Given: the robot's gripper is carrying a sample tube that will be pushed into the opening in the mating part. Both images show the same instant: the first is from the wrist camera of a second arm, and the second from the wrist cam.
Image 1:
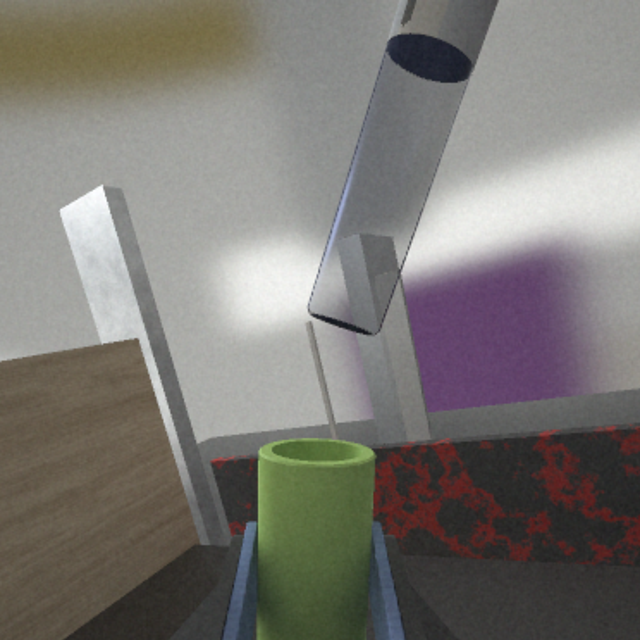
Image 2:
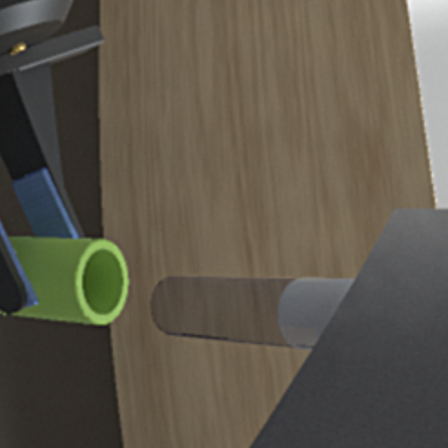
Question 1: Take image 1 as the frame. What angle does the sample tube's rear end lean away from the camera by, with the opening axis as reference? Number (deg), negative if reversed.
-8
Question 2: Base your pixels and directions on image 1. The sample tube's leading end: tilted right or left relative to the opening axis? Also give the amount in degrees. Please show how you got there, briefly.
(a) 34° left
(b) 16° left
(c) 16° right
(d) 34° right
Leading end at (341,324)
50 mm back along its center line: (446,8)
If it were straight, that would be at (353,19)
The difference has a component of 87.6 px right
At about 6.26 px/mm, that's 87.6 / 6.26 = 14.0 mm
Its rear end leans asin(14.0 / 50) = 16° that way, so its leading end points left
Answer: b
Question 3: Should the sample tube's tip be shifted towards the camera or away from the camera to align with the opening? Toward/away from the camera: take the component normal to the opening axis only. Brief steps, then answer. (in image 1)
Image 1: leading end at (341,324), opening at (317,450)
Image 2: leading end at (171,305), opening at (103,282)
Let g be the gap along the axis, d the offset away from image 1's camera, and s the offset to the right in image 1
s ≈ 3.8 mm
In image 1 it looks 23.3 mm out along the axis: 0.97 g + 0.23 d - 0.01 s = 23.3
In image 2 it looks 4.7 mm across the axis (down is positive): 0.9 d + 0.44 s = 4.7
Solving: g = 23.3 mm, d = 3.4 mm
Answer: Towards
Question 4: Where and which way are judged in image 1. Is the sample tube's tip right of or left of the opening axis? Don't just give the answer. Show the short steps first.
Leading end at (341,324), opening at (317,450)
Gap along the axis ≈ 23.2 mm
Pushed straight in, it lands at (337,446)
Its miss has a component of 20.1 px right
Scale that way ≈ 5.27 px/mm
Offset = 20.1 / 5.27 = 3.8 mm
Answer: Right
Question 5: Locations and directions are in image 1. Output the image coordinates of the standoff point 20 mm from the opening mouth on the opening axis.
(320,341)
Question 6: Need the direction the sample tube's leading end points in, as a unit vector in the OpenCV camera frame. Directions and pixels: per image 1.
[-0.30, 0.91, 0.30]
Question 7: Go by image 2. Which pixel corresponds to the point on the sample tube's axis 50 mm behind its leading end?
(329,314)
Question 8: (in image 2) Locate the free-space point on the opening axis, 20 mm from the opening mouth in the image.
(166,285)
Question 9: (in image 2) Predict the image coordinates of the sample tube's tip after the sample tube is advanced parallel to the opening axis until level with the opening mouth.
(98,300)
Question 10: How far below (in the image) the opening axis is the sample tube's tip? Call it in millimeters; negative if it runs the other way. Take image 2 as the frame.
4.7
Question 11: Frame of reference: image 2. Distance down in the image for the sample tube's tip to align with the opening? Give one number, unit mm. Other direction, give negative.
-4.7
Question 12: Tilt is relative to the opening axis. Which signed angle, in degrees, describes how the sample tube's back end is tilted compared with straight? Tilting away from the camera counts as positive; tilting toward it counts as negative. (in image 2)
-18°
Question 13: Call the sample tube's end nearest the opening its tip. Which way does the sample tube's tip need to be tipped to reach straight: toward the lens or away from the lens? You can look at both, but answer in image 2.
Toward the lens, by 18°.
